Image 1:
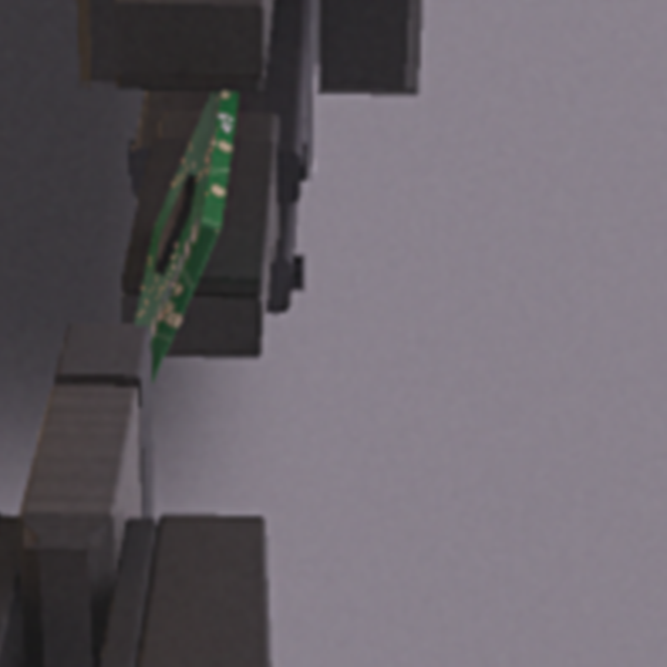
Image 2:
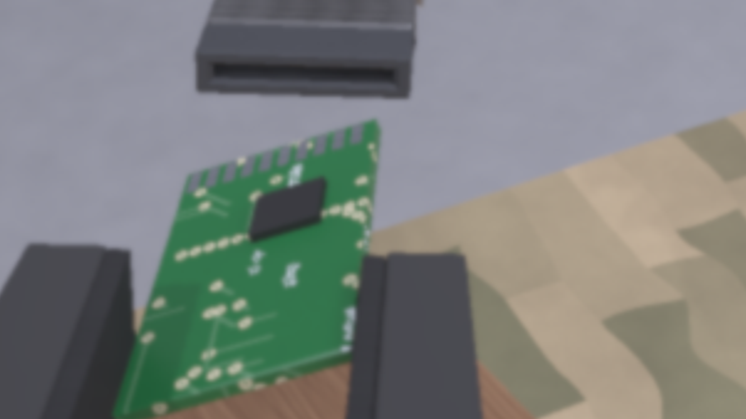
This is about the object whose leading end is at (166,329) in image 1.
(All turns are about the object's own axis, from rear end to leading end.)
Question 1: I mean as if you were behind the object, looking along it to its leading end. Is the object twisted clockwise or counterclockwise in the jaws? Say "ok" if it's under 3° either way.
Counterclockwise
